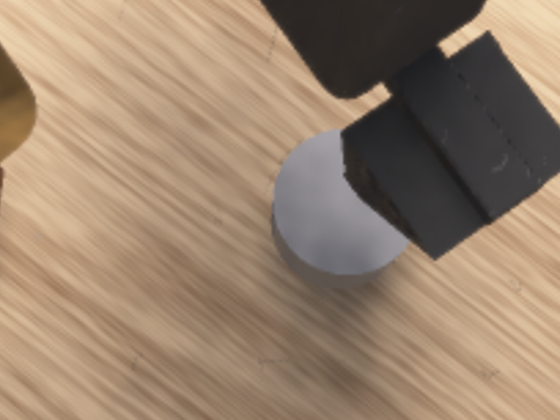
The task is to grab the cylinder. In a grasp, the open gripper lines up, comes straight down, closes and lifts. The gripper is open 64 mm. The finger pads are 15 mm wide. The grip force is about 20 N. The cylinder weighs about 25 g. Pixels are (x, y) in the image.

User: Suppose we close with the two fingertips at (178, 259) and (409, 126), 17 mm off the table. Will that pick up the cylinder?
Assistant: Yes.
